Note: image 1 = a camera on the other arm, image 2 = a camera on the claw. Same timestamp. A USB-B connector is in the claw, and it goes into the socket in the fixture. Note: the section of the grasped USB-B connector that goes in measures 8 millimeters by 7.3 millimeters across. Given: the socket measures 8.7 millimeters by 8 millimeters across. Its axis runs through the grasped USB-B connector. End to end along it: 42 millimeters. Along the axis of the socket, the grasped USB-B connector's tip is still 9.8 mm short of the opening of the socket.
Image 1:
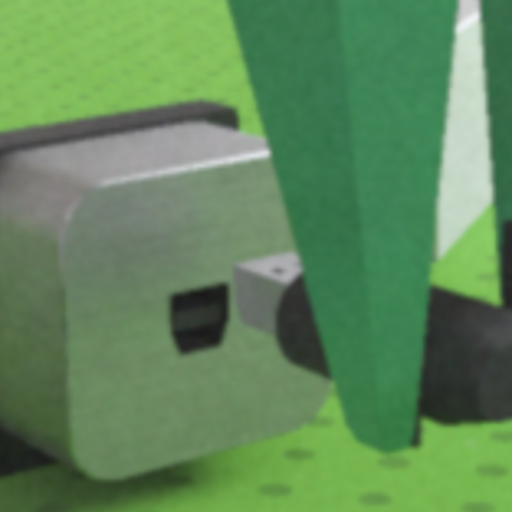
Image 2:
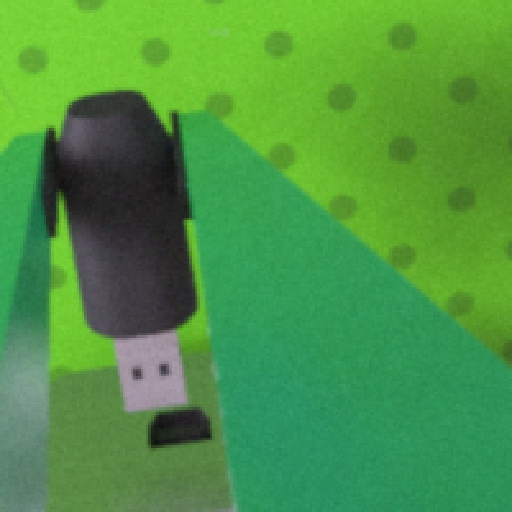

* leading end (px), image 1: (261, 288)
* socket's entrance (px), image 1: (199, 319)
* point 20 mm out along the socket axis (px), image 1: (304, 360)
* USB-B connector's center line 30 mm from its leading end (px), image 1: (435, 352)
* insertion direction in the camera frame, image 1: [-0.53, -0.23, 0.81]
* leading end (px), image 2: (156, 392)
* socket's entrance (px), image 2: (179, 426)
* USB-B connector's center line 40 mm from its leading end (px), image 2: (107, 115)
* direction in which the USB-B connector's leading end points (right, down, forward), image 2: [0.16, 0.94, 0.31]
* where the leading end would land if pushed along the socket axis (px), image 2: (168, 454)
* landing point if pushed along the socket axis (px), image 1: (211, 270)
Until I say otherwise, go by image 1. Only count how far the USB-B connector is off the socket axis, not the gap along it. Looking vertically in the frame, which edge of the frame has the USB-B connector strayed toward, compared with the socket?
The top edge
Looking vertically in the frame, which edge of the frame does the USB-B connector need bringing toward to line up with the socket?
The bottom edge
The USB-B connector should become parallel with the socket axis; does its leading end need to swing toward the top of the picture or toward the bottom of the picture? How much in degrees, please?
0°
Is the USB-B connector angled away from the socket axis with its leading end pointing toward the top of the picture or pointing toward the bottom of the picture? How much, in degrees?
0°
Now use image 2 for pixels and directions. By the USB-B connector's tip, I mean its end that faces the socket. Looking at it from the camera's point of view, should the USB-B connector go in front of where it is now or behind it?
behind
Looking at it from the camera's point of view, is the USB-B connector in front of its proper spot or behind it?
front
